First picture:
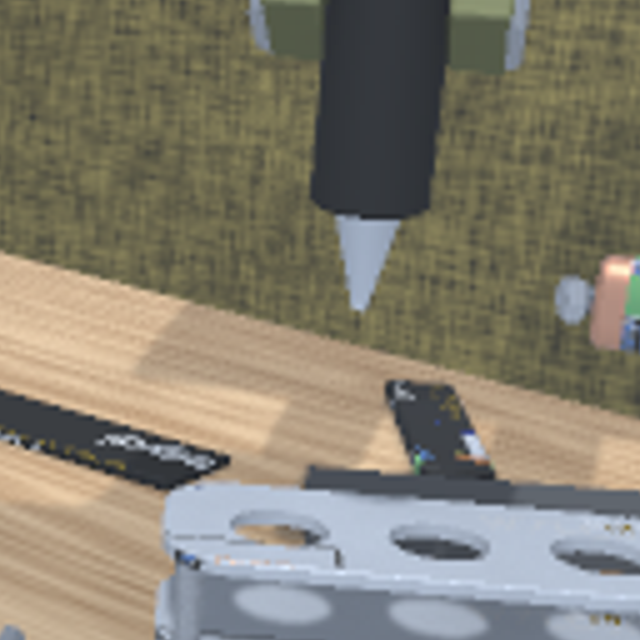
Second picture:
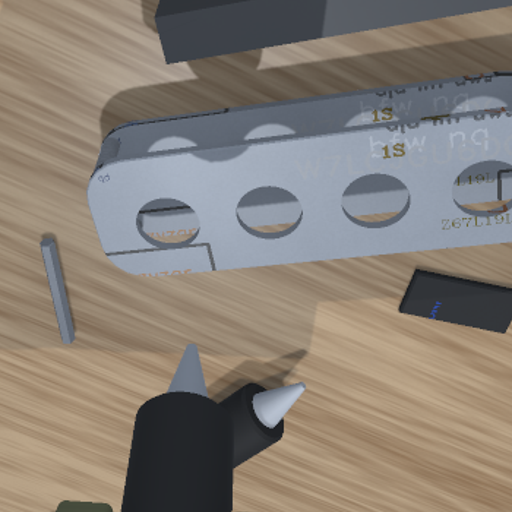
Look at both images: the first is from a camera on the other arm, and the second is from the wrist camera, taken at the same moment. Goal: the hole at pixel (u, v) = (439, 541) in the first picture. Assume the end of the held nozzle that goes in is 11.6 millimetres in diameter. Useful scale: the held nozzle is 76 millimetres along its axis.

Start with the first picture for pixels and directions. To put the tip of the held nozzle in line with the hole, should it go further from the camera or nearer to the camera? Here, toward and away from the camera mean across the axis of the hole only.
further
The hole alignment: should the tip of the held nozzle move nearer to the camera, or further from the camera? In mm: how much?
further, 5 mm
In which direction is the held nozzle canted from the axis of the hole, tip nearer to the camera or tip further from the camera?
further
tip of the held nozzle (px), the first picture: (358, 309)
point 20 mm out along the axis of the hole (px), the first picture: (452, 435)
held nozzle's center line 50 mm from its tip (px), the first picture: (388, 15)
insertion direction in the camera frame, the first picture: [-0.05, 0.96, 0.28]
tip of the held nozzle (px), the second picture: (191, 347)
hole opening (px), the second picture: (269, 213)
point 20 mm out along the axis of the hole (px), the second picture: (270, 264)
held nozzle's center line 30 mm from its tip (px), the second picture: (179, 478)
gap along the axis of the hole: 42 mm
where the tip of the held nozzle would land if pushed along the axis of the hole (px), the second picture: (203, 227)
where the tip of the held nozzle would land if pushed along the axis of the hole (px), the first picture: (334, 537)
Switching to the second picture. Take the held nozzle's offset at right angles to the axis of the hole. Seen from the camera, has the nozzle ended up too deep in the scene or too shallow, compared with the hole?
Too deep
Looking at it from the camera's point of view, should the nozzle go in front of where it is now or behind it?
front
